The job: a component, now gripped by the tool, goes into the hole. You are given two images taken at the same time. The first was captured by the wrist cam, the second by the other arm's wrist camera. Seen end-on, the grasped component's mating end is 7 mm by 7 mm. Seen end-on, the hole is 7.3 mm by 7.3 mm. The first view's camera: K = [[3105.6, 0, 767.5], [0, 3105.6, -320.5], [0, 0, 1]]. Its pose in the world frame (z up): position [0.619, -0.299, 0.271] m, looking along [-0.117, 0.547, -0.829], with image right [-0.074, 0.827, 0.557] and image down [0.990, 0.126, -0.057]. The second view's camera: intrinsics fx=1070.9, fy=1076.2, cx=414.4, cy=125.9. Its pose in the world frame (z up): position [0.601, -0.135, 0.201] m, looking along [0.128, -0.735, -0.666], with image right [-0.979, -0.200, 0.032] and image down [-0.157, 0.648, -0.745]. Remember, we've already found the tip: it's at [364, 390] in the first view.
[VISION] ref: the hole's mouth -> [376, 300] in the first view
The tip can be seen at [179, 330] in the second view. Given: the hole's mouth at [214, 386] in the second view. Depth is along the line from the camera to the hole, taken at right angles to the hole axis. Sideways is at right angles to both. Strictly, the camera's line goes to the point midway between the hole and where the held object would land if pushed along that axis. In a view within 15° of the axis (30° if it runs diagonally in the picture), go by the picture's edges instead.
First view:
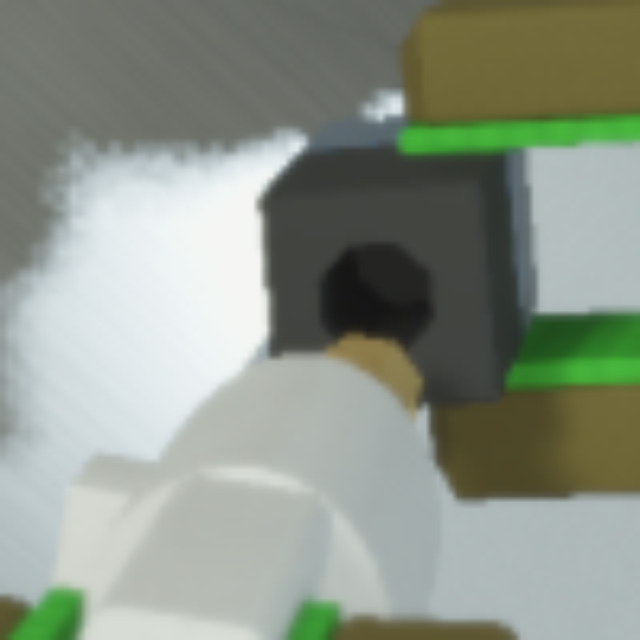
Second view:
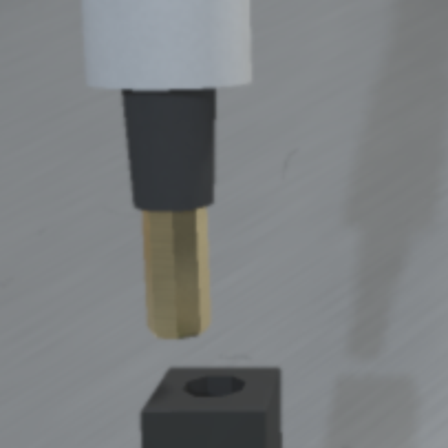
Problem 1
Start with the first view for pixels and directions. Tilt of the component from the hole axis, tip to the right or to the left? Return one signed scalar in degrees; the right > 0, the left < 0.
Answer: -1

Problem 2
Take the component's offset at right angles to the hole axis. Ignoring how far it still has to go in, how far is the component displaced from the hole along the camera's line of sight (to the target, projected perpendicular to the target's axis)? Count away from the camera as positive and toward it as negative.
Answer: +3.4 mm

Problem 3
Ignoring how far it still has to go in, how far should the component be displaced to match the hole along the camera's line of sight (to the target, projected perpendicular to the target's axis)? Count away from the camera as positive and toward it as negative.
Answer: -3.4 mm
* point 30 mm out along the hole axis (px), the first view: [298, 422]
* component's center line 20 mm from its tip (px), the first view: [318, 484]
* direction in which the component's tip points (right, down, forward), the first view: [0.00, -0.03, 1.00]
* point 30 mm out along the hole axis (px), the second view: [208, 140]
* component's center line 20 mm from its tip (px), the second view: [172, 167]
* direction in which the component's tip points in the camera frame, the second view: [0.01, 0.99, 0.13]
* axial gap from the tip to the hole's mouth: 6.9 mm
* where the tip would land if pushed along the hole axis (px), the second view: [180, 385]
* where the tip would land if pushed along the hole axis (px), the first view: [380, 363]
